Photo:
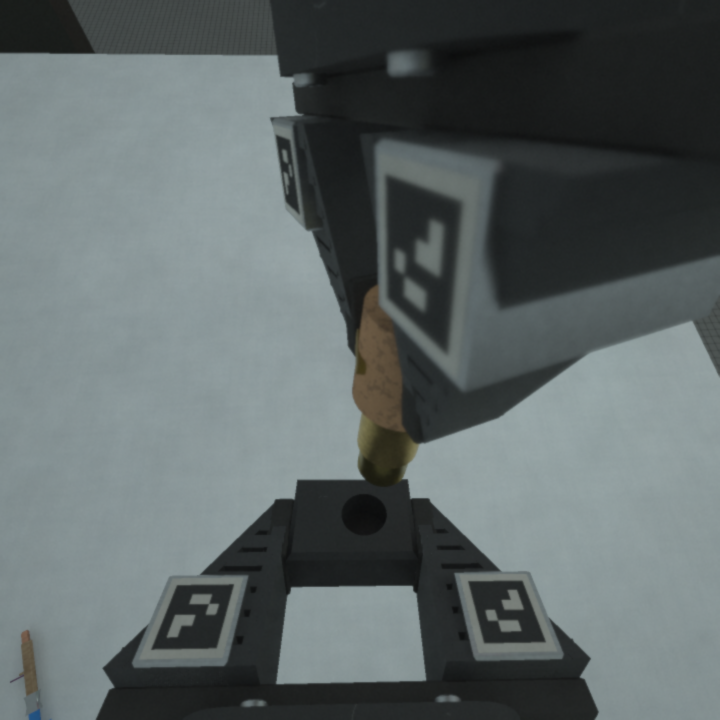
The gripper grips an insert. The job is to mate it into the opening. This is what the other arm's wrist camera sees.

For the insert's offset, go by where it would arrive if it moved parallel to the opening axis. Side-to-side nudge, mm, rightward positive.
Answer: -3.7 mm
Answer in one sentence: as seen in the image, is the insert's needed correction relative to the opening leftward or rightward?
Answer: Its needed correction is leftward.
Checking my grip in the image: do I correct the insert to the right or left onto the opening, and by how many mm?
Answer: Left, 3.7 mm
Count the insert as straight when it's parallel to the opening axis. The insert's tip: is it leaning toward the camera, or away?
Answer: away
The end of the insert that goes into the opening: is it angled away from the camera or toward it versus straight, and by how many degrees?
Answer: Away from the camera, 3°
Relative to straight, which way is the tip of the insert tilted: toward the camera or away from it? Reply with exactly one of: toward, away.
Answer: away
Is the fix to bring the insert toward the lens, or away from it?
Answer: Toward the lens, 2.2 mm.
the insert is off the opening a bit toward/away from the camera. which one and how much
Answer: away, 2.2 mm
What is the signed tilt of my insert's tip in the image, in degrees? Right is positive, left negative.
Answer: -6°
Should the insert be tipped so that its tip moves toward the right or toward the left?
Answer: Its tip should move toward the right.
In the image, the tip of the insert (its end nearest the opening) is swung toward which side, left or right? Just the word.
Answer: left
